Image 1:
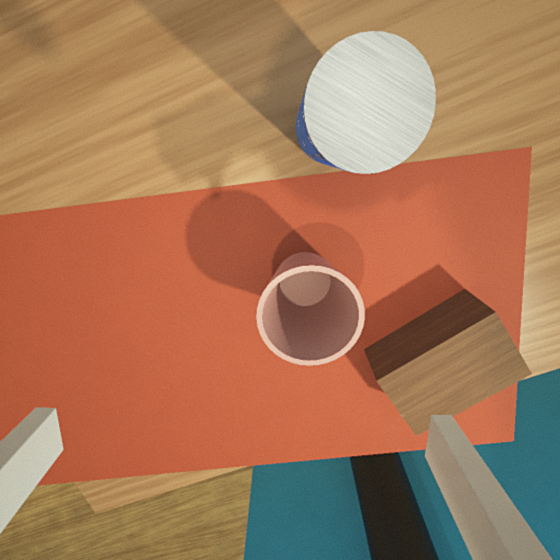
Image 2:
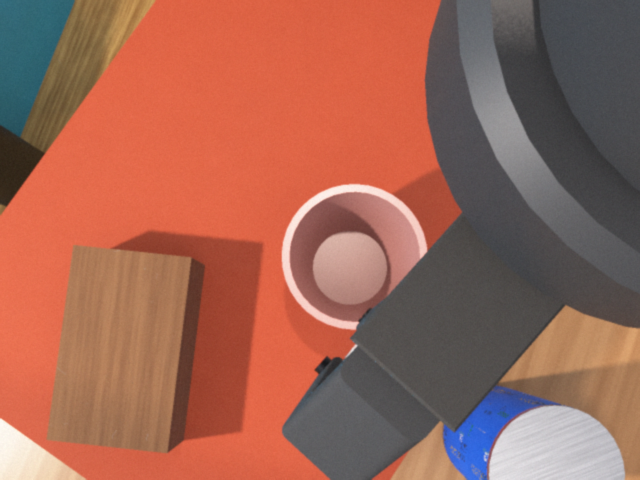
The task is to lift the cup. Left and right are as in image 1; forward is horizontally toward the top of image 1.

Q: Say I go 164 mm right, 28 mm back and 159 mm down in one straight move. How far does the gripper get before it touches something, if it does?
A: All the way
